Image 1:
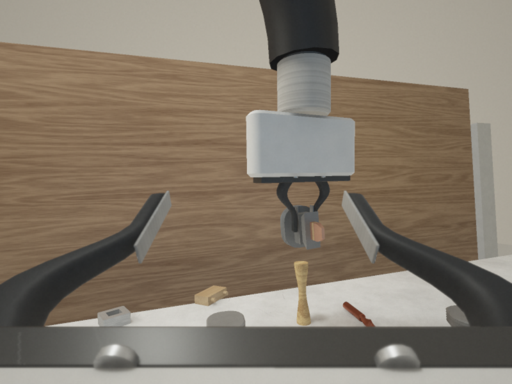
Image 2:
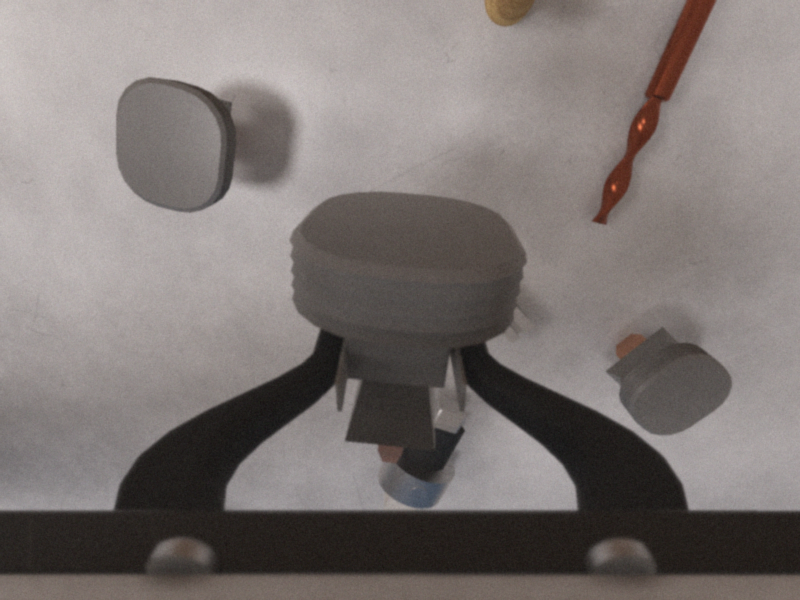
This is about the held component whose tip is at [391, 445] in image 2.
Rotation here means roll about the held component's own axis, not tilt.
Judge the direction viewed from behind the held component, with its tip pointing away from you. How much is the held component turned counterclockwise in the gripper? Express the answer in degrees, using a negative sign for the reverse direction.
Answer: -4
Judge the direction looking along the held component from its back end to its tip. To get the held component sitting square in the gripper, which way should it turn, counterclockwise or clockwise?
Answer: Counterclockwise
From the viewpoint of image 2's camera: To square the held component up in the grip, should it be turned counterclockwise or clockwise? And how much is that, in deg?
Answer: Counterclockwise, 4°
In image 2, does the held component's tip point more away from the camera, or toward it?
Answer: Away
